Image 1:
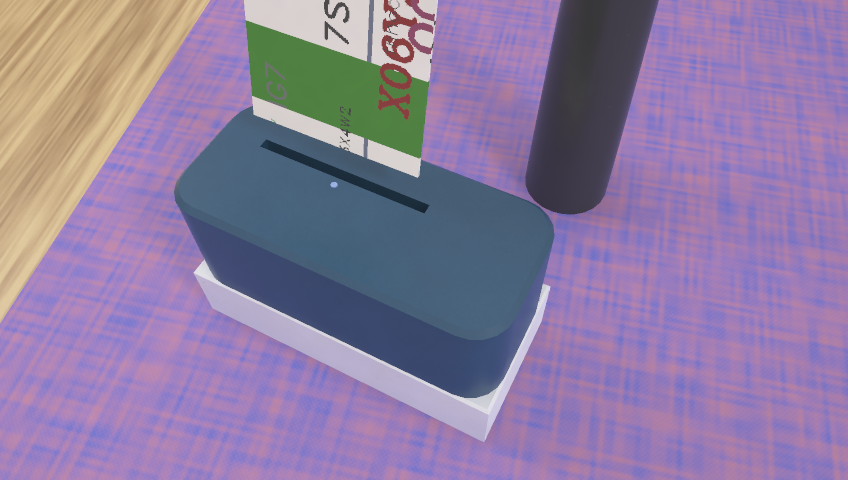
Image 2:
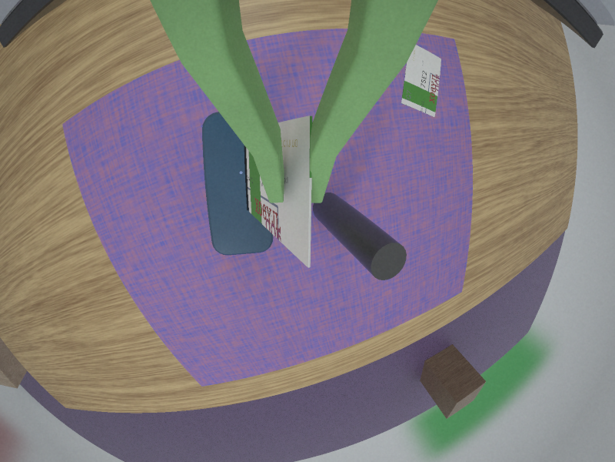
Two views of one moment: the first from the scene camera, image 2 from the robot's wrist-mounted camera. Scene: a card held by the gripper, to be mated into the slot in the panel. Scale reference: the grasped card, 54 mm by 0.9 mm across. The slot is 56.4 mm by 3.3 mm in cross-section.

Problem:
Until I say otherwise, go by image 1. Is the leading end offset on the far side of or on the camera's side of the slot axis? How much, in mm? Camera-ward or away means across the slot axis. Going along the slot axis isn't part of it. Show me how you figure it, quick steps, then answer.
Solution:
Leading end at [333, 144], slot at [342, 174]
Gap along the axis ≈ 12.0 mm
Pushed straight in, it lands at [338, 172]
Its miss has a component of 3.3 px away from the camera
Scale that way ≈ 2.6 px/mm
Offset = 3.3 / 2.6 = 1.3 mm
=> Far side, 1.3 mm

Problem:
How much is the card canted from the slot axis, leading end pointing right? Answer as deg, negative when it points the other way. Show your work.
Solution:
Leading end at [333, 144]
30 mm back along its center line: [333, 46]
If it were straight, that would be at [318, 62]
The difference has a component of 17.7 px right
At about 4.02 px/mm, that's 17.7 / 4.02 = 4.4 mm
Its back end leans asin(4.4 / 30) = 8° that way, so its leading end points left
=> -8

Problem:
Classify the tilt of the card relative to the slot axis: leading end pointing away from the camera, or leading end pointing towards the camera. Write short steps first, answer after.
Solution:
Leading end at [333, 144]
30 mm back along its center line: [333, 46]
If it were straight, that would be at [318, 62]
The difference has a component of 16.1 px away from the camera
At about 2.69 px/mm, that's 16.1 / 2.69 = 6.0 mm
Its back end leans asin(6.0 / 30) = 12° that way, so its leading end points towards the camera
=> Towards

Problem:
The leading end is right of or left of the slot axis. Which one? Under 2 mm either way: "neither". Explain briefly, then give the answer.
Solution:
Leading end at [333, 144], slot at [342, 174]
Gap along the axis ≈ 12.0 mm
Pushed straight in, it lands at [338, 172]
Its miss has a component of 3.3 px left
Scale that way ≈ 3.4 px/mm
Offset = 3.3 / 3.4 = 1.0 mm
=> neither
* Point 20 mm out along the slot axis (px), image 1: [333, 127]
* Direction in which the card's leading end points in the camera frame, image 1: [-0.09, 0.73, 0.67]
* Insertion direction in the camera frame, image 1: [0.01, 0.56, 0.83]
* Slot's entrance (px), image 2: [247, 172]
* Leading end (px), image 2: [247, 172]
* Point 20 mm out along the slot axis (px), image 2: [247, 176]
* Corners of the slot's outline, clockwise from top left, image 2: [243, 132], [248, 132], [251, 210], [246, 210]
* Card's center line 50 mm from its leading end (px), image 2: [273, 182]
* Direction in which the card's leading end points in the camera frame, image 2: [-0.46, -0.32, 0.83]
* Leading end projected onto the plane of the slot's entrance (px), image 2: [247, 170]

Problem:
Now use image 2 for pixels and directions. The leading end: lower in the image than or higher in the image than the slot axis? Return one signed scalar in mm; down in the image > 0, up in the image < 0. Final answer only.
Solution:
-1.5

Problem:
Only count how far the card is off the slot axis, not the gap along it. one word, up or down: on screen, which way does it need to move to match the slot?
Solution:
down
